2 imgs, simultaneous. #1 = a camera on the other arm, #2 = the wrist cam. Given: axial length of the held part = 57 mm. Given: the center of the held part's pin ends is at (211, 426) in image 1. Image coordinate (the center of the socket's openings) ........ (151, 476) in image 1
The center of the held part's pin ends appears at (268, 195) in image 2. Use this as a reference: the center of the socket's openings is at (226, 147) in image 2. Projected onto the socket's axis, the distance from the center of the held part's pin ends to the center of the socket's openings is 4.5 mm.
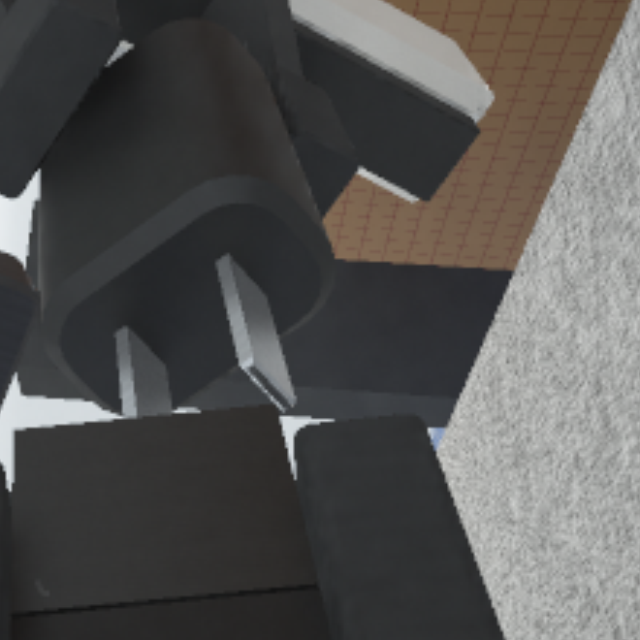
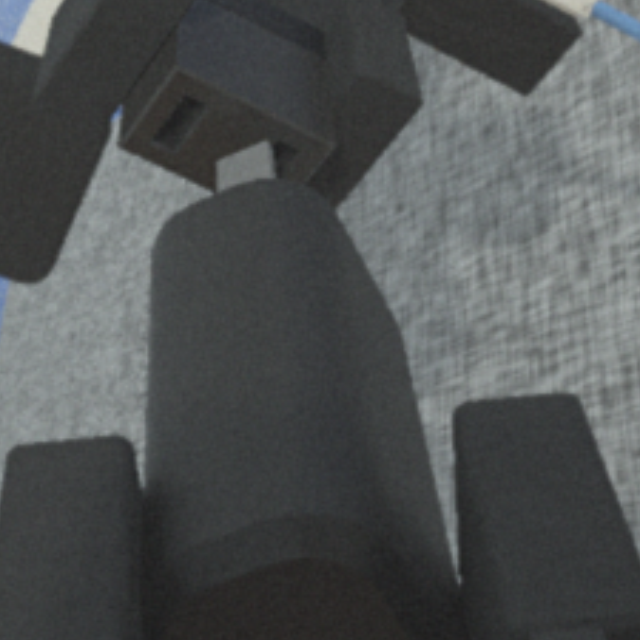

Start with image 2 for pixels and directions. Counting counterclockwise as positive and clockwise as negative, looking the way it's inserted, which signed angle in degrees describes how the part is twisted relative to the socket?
-33°

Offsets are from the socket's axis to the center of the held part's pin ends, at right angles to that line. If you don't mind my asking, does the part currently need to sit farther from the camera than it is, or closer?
closer

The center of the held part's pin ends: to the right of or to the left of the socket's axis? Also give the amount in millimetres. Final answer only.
5 mm right

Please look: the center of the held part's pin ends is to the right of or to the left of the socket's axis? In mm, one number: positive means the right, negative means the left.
+5

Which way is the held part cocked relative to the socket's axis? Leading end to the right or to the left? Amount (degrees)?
2 degrees left

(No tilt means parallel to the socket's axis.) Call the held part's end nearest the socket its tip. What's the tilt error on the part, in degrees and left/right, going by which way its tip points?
2° left

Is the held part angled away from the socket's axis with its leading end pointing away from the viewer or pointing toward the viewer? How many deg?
4 degrees away

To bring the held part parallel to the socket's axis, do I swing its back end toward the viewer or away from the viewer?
Away

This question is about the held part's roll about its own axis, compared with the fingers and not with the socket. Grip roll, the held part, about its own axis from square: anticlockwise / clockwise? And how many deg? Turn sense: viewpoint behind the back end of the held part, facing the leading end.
20 degrees anticlockwise
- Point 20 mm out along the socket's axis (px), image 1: (133, 310)
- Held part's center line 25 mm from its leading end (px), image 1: (179, 257)
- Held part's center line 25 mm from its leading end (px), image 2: (285, 359)
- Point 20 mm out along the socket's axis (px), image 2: (225, 275)
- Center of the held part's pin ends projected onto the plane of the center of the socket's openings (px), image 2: (267, 168)
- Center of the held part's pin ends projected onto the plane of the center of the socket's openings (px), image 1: (218, 468)
